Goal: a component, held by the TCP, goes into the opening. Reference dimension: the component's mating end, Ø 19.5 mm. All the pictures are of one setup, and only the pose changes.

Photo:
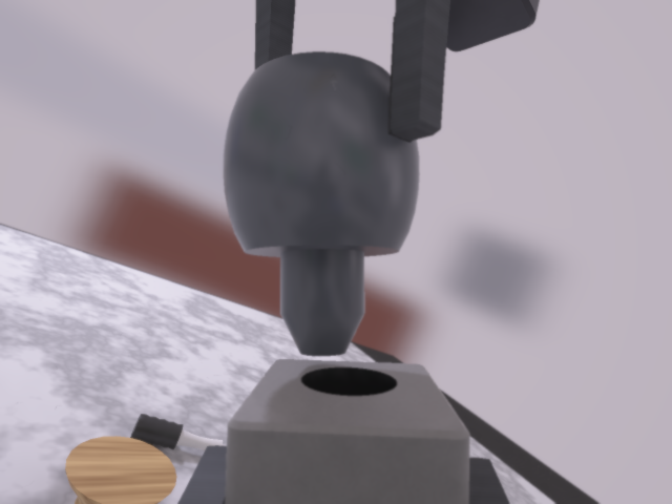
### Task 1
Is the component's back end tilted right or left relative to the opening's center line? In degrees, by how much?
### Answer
Left, 2°

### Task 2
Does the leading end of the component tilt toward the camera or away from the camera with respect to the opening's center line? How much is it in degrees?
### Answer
Toward, 4°

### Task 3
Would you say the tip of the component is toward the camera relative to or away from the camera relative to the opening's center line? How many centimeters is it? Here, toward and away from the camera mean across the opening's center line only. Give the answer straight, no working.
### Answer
Away, 0.91 cm

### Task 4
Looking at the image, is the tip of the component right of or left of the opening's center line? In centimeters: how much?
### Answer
Left, 0.58 cm
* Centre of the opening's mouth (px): (348, 379)
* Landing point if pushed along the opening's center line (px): (322, 367)

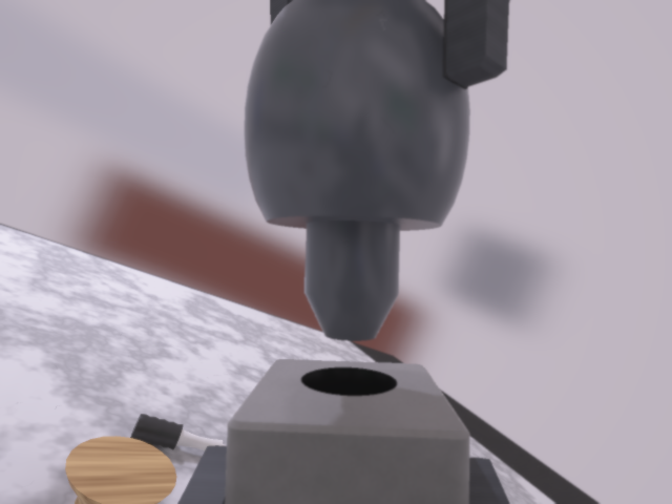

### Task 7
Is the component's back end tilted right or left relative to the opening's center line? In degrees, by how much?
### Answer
0°

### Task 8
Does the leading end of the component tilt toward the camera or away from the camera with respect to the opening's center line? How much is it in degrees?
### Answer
0°

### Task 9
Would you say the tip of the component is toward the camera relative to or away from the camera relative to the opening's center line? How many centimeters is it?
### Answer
0.00 cm

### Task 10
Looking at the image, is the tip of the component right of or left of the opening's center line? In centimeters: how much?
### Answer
0.00 cm
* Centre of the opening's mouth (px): (348, 379)
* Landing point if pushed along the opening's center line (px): (348, 379)

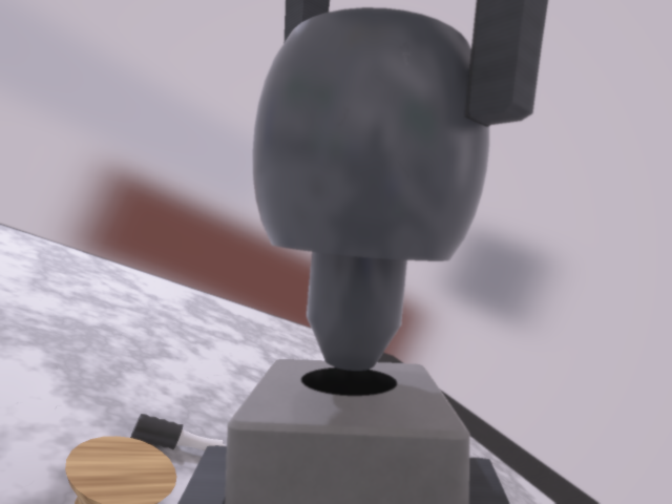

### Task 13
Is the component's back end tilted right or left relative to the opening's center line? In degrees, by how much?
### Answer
Right, 3°

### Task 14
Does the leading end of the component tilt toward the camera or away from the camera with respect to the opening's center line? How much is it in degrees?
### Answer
Away, 4°

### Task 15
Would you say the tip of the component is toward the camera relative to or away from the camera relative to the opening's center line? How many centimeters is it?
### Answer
Away, 0.01 cm

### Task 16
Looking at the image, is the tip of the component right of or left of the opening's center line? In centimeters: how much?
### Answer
Right, 0.01 cm
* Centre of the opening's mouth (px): (348, 379)
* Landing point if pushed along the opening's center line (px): (349, 379)

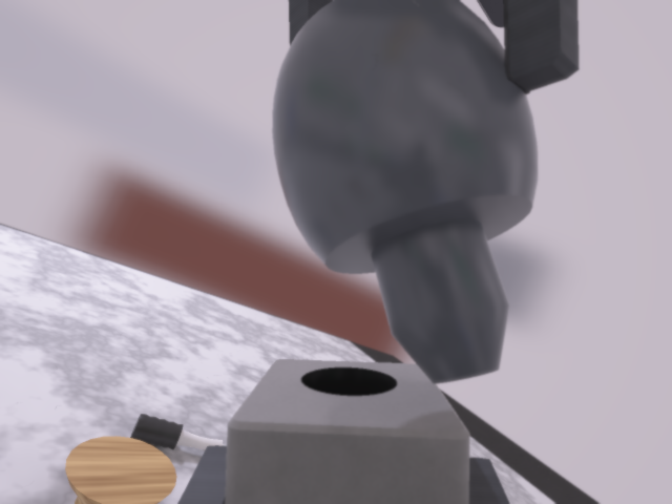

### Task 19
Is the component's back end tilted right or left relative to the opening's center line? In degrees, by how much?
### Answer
Left, 16°

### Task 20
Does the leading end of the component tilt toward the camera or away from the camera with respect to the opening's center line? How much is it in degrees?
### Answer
Toward, 13°

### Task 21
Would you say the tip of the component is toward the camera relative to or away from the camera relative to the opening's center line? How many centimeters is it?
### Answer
Toward, 1.62 cm

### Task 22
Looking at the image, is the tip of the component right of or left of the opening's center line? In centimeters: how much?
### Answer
Right, 2.06 cm
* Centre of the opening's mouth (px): (348, 379)
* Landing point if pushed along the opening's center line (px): (464, 419)

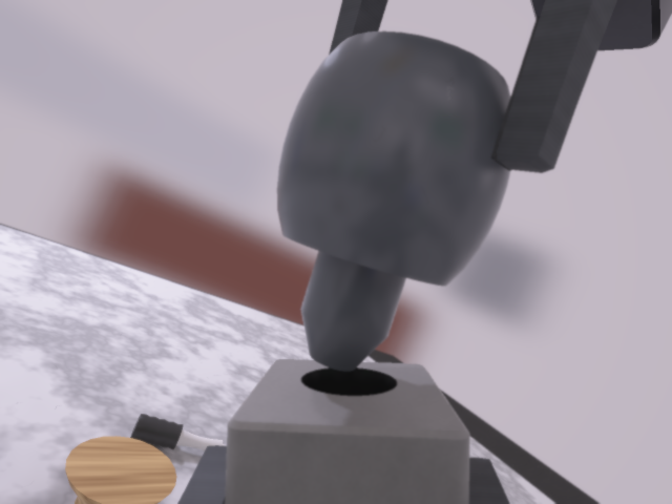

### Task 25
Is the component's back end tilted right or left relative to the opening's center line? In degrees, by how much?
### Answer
Right, 15°

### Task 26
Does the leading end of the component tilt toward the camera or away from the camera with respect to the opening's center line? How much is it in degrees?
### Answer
Away, 5°

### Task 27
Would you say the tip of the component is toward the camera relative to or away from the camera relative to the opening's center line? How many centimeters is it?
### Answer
Away, 0.38 cm

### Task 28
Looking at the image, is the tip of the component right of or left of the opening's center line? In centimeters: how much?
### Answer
Left, 0.36 cm
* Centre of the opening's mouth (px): (348, 379)
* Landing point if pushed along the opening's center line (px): (332, 374)

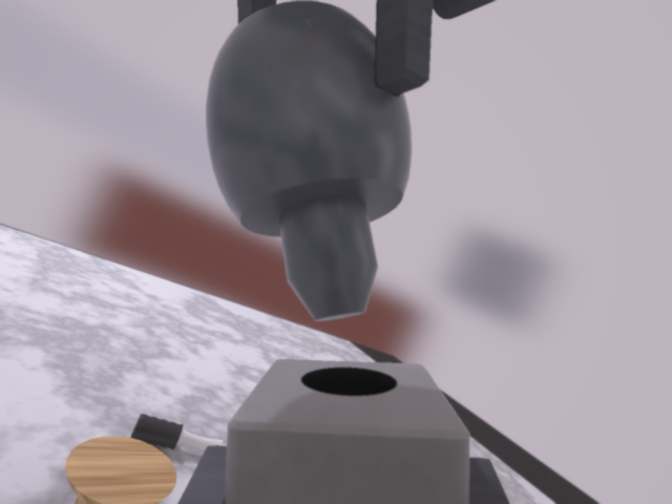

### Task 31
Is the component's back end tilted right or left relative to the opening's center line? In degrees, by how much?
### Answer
Left, 11°

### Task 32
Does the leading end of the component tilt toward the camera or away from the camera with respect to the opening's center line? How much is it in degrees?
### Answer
Toward, 12°

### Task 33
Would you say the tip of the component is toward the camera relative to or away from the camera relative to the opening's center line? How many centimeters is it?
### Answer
Away, 0.02 cm

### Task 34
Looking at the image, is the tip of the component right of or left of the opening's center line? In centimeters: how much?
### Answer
Left, 0.22 cm
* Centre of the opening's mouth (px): (348, 379)
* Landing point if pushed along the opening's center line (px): (338, 379)

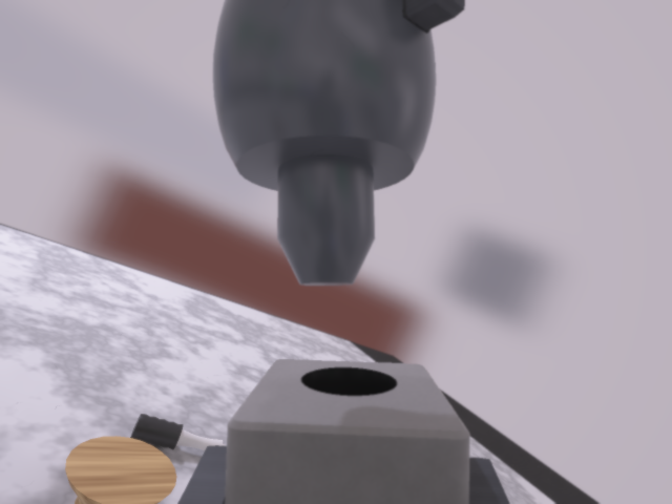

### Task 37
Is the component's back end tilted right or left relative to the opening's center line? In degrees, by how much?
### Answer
Left, 2°

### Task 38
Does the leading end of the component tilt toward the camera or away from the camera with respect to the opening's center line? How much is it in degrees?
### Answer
Toward, 7°

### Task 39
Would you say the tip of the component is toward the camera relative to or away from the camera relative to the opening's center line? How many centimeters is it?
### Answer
Toward, 0.42 cm

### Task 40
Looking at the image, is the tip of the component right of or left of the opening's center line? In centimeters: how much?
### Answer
Left, 0.50 cm
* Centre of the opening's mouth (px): (348, 379)
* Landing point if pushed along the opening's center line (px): (323, 385)

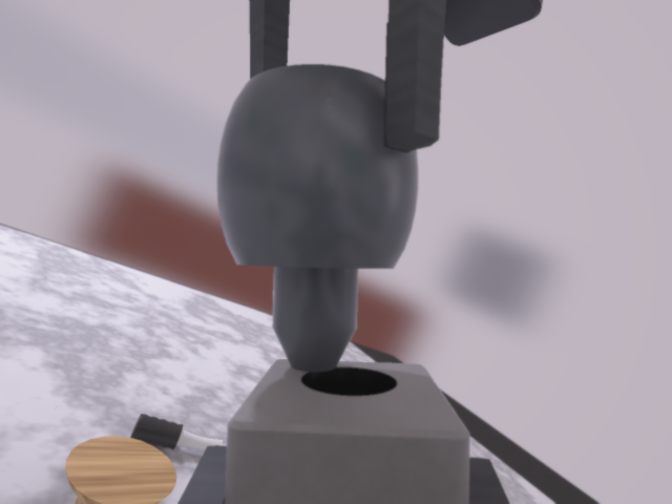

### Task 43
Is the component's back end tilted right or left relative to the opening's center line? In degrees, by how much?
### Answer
0°

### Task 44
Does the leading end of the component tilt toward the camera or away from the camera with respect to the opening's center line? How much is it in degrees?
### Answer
0°

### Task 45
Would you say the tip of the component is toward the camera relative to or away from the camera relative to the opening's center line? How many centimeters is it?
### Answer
Away, 0.98 cm

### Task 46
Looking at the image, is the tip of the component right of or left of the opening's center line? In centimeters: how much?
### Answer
Left, 0.78 cm
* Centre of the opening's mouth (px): (348, 379)
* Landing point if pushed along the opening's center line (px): (313, 366)
